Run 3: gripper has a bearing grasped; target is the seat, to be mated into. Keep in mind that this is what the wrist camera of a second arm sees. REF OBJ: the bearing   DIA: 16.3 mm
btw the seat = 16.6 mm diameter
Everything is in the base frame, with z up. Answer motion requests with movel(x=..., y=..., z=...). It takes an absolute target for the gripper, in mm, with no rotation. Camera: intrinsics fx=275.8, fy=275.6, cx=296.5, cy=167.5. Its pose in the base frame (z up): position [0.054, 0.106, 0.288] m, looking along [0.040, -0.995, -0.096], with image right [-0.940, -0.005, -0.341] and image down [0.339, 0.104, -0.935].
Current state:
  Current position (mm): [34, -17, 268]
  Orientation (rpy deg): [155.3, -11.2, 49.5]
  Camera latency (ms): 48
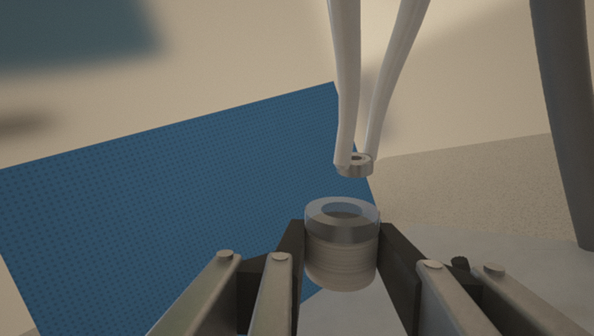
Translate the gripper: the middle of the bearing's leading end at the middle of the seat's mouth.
movel(x=46, y=0, z=258)

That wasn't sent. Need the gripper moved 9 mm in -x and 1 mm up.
movel(x=25, y=-17, z=269)

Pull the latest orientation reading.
[155.3, -11.2, 49.5]
